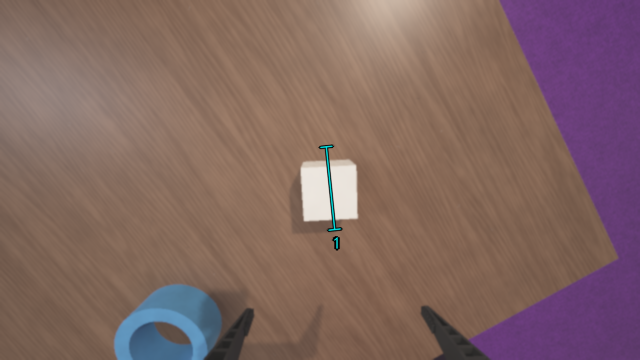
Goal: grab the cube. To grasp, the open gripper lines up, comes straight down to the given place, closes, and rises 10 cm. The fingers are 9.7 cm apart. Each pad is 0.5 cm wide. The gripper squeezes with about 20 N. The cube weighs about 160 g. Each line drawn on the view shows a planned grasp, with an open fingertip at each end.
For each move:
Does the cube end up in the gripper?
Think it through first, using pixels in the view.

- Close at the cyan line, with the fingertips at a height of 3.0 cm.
Open fingertips: (326, 146) and (334, 229)
Way in: clear.
The fingers overlap it by 2.6 cm from their tips.
Width at the pads: 5.6 cm
Once gripped, the pads press on it head-on.
Weight: about 160 g
Center of mass: (328, 187), 0.2 cm horizontally from the middle of where it's gripped
The pads can hold that.
Answer: Yes.
